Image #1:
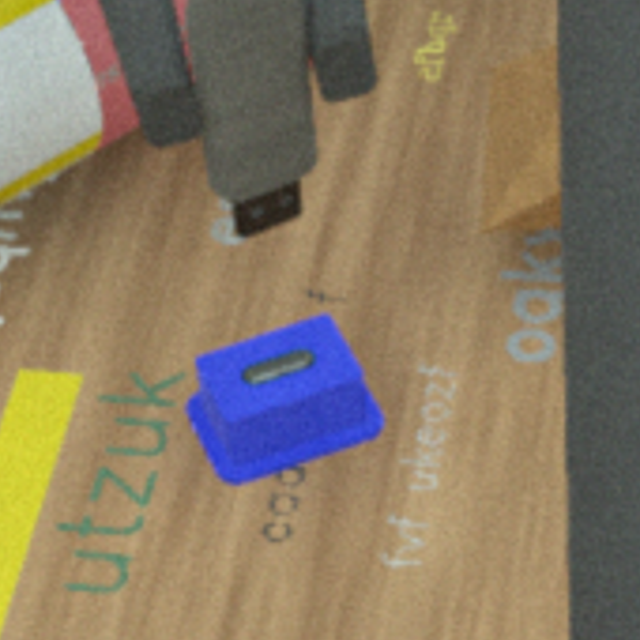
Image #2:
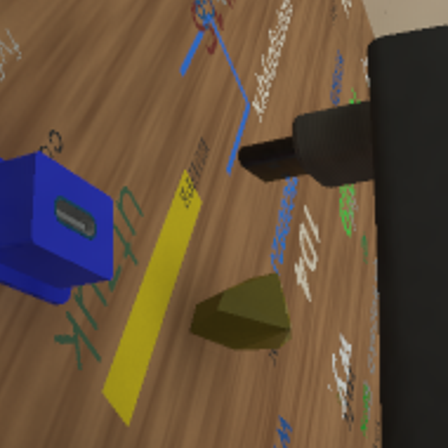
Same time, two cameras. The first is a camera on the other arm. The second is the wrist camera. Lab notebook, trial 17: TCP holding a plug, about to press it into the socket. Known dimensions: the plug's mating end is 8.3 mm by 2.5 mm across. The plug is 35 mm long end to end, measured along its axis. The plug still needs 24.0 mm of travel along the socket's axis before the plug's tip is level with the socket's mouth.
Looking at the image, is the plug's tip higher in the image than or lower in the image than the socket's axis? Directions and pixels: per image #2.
higher
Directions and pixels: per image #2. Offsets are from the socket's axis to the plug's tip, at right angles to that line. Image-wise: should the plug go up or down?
Down
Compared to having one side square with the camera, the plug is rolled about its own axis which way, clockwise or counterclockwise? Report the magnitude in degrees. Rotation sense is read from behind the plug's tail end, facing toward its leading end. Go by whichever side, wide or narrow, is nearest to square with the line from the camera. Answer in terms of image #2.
20° clockwise
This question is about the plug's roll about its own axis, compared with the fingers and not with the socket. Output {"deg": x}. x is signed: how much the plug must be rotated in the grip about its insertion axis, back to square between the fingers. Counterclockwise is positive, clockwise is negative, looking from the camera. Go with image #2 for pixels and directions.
{"deg": -18}
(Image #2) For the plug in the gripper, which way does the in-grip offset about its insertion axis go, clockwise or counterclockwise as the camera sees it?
counterclockwise
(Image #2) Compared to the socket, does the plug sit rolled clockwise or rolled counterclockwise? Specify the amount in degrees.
6° counterclockwise
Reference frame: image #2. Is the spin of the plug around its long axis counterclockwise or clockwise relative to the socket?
counterclockwise
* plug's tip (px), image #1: x=269, y=223
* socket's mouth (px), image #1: x=278, y=366
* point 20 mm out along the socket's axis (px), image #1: x=263, y=243
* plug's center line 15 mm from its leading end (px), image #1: x=256, y=115
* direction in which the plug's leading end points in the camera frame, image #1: [0.08, 0.64, 0.76]
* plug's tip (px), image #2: x=251, y=165
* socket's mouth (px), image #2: x=75, y=218
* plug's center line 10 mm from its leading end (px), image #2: x=336, y=148
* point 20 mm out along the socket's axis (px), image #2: x=221, y=185
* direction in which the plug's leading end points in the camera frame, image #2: [-0.92, 0.17, 0.35]
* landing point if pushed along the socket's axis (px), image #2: x=74, y=206
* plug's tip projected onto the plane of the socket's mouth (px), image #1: x=286, y=373
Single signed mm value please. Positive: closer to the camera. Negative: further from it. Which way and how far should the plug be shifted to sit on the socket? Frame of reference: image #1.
-1.2
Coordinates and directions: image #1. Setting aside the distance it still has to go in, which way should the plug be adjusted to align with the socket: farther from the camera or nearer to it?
Farther
